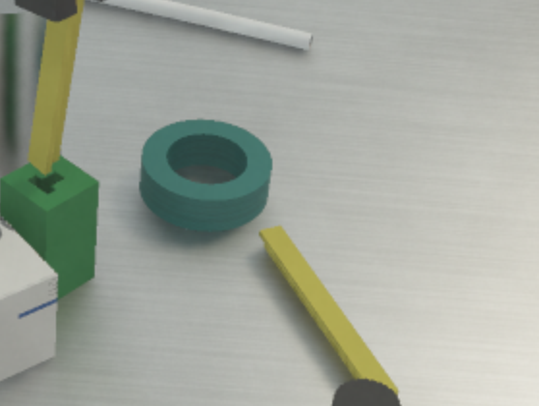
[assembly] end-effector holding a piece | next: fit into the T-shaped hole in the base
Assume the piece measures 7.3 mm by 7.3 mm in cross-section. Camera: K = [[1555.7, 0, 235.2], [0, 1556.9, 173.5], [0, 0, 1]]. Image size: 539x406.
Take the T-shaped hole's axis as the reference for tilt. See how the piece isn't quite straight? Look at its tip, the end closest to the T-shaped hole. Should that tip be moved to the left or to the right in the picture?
Right
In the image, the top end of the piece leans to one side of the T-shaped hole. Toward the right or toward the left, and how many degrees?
Toward the right, 5°
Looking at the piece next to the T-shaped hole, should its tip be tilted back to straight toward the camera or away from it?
Its tip should be tilted back toward the camera.
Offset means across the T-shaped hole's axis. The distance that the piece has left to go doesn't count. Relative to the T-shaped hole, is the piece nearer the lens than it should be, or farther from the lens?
Farther
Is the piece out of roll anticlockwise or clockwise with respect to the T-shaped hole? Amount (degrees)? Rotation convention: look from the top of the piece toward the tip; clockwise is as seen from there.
Can't tell exactly from this view: probably between 9° clockwise and 19° anticlockwise. I'd look again from closer, or from another side.
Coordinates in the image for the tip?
(45, 162)
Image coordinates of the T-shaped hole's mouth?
(48, 180)
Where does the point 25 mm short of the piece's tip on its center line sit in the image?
(55, 97)
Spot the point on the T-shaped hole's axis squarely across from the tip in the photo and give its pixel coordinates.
(49, 167)
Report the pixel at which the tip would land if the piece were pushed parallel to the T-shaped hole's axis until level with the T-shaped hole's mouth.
(45, 175)
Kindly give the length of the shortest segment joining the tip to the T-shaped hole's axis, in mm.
2.6
